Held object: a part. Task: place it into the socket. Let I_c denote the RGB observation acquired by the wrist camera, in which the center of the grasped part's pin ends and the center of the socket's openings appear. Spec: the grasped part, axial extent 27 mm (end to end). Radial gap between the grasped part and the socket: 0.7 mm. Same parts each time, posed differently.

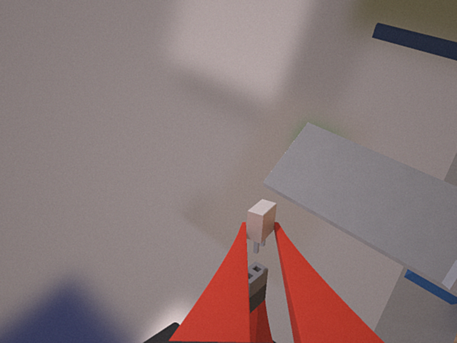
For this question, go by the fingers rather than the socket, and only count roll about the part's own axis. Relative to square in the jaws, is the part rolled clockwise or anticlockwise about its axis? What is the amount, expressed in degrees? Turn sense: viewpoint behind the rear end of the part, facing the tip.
30 degrees clockwise
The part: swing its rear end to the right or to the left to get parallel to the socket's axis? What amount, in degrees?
0 degrees
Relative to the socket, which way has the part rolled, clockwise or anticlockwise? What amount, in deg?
10 degrees anticlockwise
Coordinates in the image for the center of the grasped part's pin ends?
(259, 248)
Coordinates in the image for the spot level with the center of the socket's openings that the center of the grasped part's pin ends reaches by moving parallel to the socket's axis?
(257, 272)

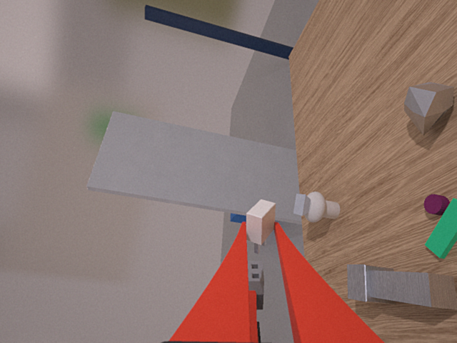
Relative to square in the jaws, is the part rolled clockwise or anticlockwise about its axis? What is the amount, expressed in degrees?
30 degrees clockwise
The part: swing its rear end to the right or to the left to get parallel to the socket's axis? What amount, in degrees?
0 degrees
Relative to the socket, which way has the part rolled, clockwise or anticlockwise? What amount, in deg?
30 degrees clockwise
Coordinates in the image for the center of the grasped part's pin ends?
(260, 248)
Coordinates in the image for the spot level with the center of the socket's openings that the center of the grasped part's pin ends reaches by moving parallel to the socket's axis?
(259, 278)

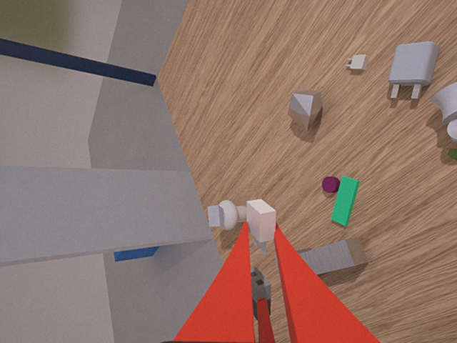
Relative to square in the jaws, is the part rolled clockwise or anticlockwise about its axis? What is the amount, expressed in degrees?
22 degrees anticlockwise
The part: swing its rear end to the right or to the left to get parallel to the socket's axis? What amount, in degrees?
2 degrees left
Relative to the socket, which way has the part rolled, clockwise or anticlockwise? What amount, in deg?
6 degrees clockwise
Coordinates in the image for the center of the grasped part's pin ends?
(259, 249)
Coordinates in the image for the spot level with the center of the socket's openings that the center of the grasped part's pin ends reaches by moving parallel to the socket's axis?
(260, 281)

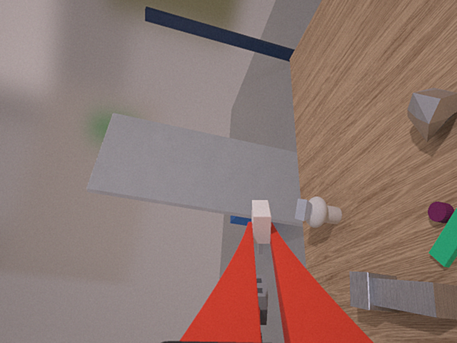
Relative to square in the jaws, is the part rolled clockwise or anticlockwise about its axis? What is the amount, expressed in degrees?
0 degrees
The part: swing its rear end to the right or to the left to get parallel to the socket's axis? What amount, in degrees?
0 degrees
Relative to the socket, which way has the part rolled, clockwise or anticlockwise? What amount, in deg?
0 degrees
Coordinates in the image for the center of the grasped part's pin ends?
(259, 248)
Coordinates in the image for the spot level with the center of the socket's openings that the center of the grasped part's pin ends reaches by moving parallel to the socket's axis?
(258, 284)

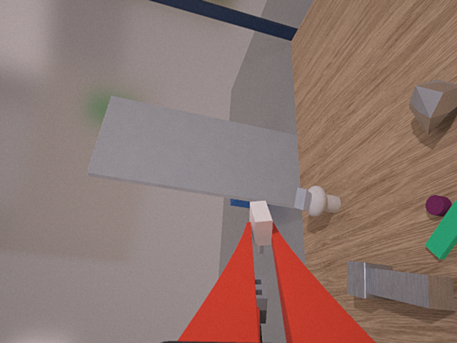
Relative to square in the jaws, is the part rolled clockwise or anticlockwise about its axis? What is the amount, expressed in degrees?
7 degrees anticlockwise
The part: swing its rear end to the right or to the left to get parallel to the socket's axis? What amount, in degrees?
0 degrees
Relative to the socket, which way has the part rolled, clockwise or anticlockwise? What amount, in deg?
7 degrees anticlockwise
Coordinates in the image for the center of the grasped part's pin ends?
(259, 247)
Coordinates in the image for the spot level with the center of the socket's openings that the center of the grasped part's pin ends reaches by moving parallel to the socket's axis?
(258, 286)

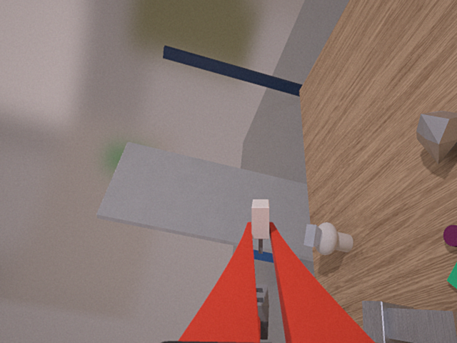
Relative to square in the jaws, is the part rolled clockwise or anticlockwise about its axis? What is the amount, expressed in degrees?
5 degrees clockwise
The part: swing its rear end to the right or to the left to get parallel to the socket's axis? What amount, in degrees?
1 degree right
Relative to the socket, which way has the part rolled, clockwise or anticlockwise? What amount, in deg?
2 degrees clockwise
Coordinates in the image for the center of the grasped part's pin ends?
(260, 249)
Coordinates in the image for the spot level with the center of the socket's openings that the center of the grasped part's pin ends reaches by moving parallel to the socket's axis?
(259, 290)

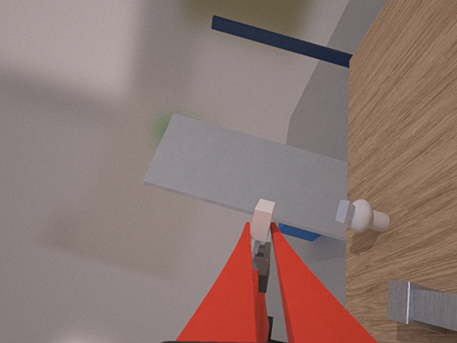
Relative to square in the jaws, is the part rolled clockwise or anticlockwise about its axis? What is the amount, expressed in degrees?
13 degrees clockwise
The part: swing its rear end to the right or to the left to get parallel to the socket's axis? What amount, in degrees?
9 degrees left
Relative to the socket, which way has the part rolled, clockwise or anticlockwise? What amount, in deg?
2 degrees clockwise
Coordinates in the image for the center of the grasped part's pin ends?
(256, 248)
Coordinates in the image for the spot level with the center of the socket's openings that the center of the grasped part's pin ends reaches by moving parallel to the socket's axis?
(256, 255)

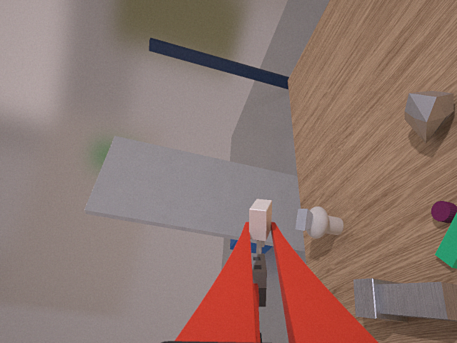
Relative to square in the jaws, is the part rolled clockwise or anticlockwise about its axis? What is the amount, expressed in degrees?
16 degrees clockwise
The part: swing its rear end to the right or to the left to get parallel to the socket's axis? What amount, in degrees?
0 degrees
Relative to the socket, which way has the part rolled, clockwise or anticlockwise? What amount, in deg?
16 degrees clockwise
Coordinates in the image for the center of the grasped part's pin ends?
(260, 249)
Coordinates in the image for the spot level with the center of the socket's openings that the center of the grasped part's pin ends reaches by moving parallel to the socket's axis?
(260, 263)
